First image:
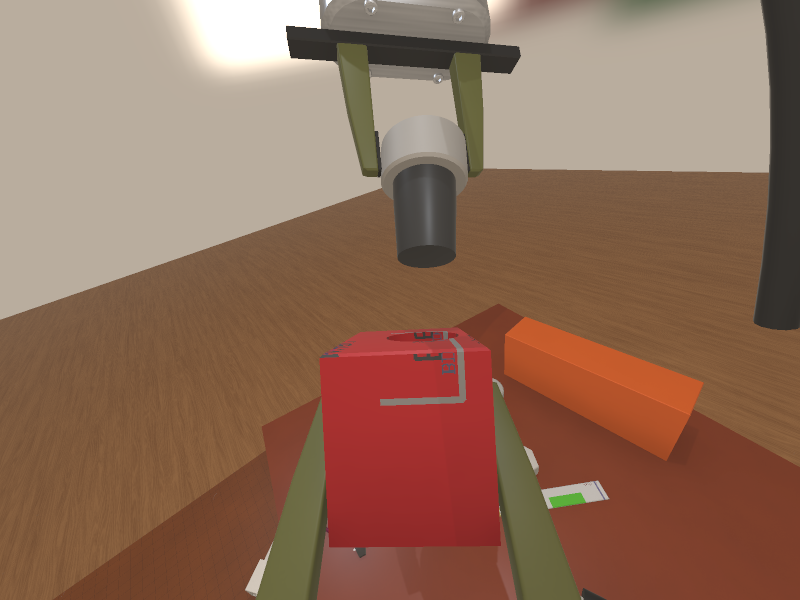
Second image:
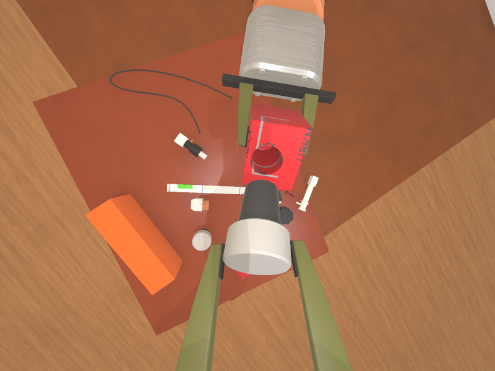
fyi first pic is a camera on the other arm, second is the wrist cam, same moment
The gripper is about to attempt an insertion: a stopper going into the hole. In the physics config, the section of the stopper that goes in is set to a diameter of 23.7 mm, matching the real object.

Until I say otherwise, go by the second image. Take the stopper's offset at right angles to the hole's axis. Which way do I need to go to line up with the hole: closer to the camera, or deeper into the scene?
Closer to the camera.
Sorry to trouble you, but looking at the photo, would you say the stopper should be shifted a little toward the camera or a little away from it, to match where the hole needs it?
toward
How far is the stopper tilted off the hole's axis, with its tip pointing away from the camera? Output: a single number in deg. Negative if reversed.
-14.0
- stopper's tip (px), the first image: (426,257)
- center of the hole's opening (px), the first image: (422,336)
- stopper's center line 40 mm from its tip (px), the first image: (423,162)
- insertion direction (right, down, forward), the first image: [0.05, 1.00, 0.00]
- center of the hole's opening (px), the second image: (266,160)
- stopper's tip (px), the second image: (261,190)
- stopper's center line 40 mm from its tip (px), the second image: (257,251)
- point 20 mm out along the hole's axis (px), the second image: (267,175)
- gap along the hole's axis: 27.1 mm
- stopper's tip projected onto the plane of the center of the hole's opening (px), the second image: (260,169)
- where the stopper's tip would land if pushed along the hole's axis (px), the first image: (430,333)
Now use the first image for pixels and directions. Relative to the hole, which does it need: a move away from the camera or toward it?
toward
